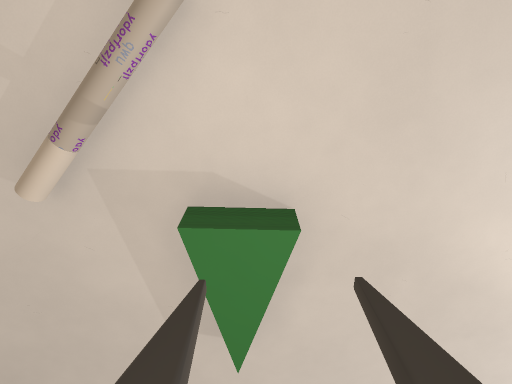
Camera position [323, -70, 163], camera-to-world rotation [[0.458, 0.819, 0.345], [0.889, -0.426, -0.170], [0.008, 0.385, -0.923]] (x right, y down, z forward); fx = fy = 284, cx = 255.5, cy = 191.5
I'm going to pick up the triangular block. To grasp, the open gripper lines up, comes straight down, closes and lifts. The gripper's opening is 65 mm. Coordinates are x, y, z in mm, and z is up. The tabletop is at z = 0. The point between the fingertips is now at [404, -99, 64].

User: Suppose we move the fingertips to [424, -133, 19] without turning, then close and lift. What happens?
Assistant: It's held firmly, and lifts cleanly.

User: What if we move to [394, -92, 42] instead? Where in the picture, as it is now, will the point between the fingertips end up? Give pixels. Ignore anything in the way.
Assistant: [280, 234]

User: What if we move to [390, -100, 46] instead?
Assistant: [261, 237]

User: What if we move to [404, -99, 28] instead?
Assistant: [274, 239]

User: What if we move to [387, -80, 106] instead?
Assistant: [329, 318]

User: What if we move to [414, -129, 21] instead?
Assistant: [237, 265]

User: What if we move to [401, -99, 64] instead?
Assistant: [277, 279]

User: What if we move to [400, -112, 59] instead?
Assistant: [249, 282]
